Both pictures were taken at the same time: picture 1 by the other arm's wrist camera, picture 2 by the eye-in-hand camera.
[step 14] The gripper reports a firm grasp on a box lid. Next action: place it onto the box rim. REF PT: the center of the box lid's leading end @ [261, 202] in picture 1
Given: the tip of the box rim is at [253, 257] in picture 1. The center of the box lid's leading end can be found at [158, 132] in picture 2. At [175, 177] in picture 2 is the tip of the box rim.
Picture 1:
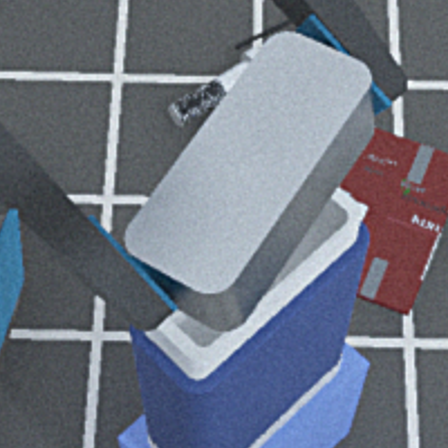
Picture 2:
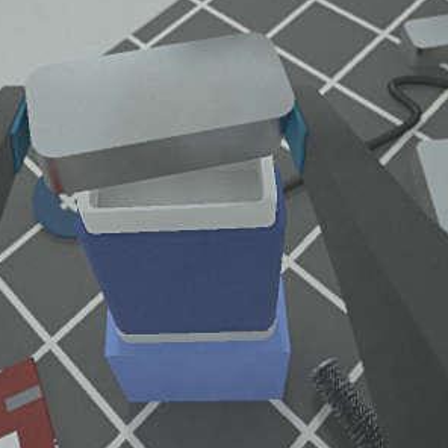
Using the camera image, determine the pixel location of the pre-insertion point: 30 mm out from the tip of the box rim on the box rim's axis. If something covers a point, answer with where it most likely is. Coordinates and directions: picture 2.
[165, 112]

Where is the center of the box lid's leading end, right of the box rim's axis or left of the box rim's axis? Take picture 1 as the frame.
right

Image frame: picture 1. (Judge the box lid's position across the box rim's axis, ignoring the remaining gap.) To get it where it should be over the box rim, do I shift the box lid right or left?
left

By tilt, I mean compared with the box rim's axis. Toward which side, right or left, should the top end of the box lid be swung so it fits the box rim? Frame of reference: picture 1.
right

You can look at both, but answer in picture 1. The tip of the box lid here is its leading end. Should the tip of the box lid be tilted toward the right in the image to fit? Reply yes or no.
no

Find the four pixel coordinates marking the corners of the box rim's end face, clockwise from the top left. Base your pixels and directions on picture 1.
[134, 304], [304, 157], [367, 211], [196, 365]

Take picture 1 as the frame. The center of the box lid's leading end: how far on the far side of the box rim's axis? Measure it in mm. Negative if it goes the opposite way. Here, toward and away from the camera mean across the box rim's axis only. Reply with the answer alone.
2

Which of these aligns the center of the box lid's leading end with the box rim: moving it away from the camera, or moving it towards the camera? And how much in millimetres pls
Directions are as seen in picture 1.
2 mm towards

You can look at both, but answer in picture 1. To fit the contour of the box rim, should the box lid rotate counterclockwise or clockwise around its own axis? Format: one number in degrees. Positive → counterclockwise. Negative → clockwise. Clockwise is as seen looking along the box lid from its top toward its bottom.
-12

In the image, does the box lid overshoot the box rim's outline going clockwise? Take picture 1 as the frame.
No.

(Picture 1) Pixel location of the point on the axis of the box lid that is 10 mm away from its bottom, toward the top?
[255, 178]

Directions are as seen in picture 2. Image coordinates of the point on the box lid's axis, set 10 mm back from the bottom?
[158, 111]

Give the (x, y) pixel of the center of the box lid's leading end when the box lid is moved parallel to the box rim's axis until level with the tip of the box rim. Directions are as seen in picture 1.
[258, 248]

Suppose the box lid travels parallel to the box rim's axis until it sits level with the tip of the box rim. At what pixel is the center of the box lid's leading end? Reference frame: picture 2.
[166, 179]

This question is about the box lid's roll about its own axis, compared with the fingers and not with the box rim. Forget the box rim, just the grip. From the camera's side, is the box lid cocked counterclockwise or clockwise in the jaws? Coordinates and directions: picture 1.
counterclockwise

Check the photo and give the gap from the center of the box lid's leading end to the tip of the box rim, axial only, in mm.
23

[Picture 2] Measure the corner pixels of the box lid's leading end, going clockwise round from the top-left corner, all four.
[36, 112], [257, 74], [286, 153], [46, 198]

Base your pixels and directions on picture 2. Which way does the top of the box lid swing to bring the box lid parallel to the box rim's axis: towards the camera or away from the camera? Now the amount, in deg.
7° away

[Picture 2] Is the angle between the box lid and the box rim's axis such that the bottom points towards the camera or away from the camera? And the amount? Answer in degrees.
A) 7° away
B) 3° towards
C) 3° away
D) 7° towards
A
